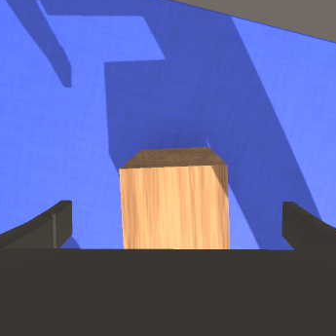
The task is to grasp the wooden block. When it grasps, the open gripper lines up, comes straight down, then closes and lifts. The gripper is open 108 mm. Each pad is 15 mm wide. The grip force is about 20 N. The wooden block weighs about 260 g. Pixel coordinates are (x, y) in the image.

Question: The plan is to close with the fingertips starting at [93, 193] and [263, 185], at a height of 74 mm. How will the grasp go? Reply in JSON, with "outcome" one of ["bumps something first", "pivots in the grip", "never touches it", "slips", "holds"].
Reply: {"outcome": "holds"}
